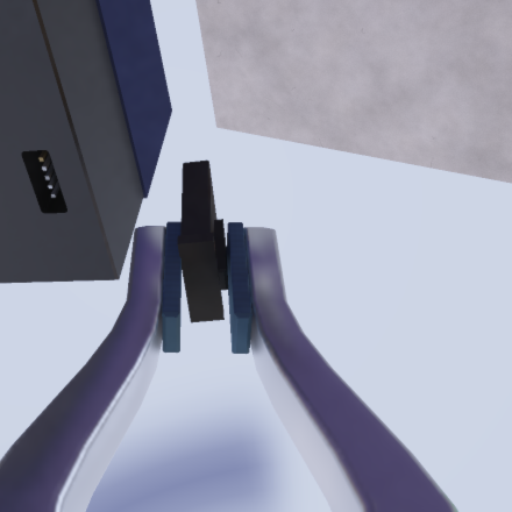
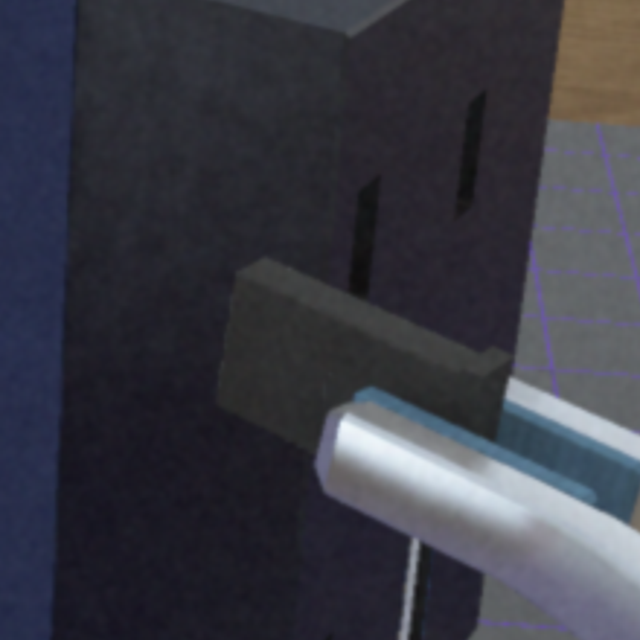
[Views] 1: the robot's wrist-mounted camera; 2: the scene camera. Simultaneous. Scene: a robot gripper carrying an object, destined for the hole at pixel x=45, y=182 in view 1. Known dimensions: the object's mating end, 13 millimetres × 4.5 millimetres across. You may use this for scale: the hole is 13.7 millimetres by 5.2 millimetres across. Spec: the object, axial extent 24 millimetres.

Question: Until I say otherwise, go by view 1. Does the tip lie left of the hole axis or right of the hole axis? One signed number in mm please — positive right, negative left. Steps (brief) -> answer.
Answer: Tip at (200, 193), hole at (45, 182)
Gap along the axis ≈ 0.9 mm
Pushed straight in, it lands at (200, 190)
Its miss has a component of 150.0 px right
Scale that way ≈ 5.76 px/mm
Offset = 150.0 / 5.76 = 26.0 mm
Answer: 26.0

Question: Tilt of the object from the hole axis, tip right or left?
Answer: left

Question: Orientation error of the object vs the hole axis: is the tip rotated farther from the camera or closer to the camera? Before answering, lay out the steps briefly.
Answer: Tip at (200, 193)
20 mm back along its center line: (201, 265)
If it were straight, that would be at (184, 273)
The difference has a component of 11.7 px closer to the camera
At about 5.0 px/mm, that's 11.7 / 5.0 = 2.3 mm
Its tail end leans asin(2.3 / 20) = 7° that way, so its tip points farther from the camera
Answer: farther

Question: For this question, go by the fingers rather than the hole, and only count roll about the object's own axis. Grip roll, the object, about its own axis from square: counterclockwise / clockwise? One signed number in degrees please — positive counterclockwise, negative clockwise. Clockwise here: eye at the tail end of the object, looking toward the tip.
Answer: 8

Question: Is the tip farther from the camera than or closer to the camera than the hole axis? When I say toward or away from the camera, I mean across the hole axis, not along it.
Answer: closer

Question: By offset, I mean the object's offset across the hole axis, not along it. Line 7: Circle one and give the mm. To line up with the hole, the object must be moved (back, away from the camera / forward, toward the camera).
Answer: Back, away from the camera, 9.6 mm

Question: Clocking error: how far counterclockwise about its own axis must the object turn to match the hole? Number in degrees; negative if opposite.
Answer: 2

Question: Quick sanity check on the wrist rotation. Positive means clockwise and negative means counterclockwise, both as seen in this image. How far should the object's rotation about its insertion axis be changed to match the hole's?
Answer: -2°

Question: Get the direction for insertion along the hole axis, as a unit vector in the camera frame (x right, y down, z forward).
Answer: [0.16, -0.60, 0.78]

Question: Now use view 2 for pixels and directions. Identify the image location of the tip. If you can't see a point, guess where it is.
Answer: (238, 330)

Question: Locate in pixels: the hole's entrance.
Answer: (363, 247)

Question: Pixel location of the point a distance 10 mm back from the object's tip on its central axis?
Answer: (336, 376)

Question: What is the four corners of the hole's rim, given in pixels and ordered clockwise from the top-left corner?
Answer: (358, 191), (381, 172), (367, 300), (345, 321)

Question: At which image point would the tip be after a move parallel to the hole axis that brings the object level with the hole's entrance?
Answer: (229, 327)

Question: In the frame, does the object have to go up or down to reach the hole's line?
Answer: It has to go up in the frame.

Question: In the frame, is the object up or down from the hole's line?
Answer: It's down from the line in the frame.
